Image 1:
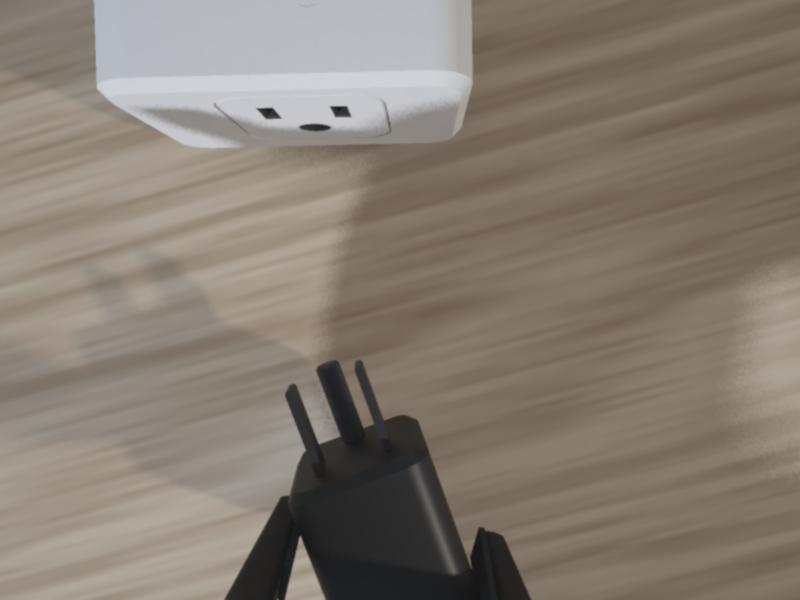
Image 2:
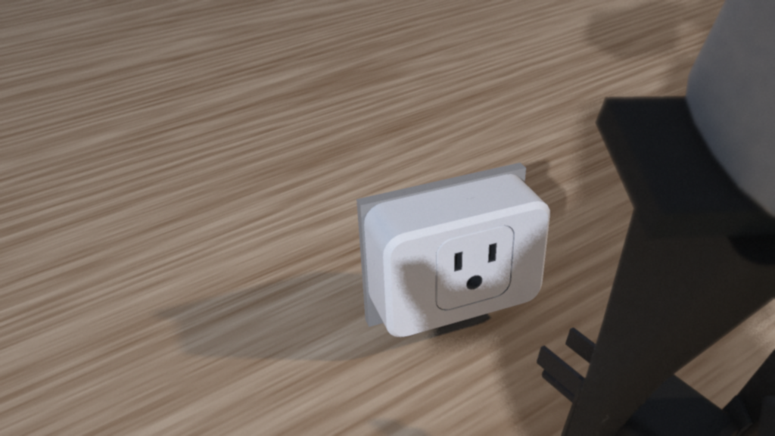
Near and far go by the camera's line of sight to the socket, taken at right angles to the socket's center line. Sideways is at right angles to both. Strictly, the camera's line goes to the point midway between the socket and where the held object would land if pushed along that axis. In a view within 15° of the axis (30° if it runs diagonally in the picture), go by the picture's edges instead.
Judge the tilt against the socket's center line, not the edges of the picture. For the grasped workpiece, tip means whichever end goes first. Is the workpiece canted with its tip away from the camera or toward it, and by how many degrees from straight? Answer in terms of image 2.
Tip toward the camera, 14°
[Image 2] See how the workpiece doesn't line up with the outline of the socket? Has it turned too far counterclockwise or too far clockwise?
clockwise
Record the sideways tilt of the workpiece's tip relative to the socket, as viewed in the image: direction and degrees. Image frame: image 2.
Left, 13°
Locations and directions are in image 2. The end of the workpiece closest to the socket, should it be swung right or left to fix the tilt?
It should be swung right.
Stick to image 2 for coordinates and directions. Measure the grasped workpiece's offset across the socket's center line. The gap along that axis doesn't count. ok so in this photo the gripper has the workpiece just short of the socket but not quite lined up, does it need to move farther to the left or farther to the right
farther to the left
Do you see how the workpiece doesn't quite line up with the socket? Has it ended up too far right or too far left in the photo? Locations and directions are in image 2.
It's ended up too far right.
